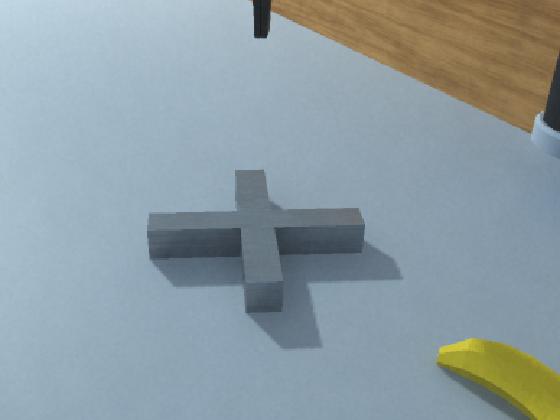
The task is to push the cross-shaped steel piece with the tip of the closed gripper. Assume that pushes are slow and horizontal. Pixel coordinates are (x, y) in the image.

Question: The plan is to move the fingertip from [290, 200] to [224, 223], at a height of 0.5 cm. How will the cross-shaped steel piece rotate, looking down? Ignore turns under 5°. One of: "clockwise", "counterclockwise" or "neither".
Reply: counterclockwise

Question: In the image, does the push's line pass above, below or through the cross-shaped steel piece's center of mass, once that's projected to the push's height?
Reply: Above it

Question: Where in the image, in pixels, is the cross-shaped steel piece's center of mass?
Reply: [256, 233]

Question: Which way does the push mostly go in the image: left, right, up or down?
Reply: left
